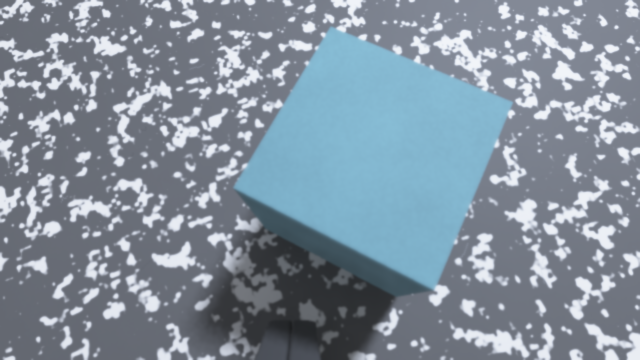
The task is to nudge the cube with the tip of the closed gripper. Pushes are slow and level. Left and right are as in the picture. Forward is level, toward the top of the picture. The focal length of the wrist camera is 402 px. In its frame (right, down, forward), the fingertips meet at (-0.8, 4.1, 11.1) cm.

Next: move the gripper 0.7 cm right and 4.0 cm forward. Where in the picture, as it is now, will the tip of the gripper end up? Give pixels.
(317, 188)

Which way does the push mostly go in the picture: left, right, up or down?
up

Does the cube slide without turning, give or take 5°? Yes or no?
No
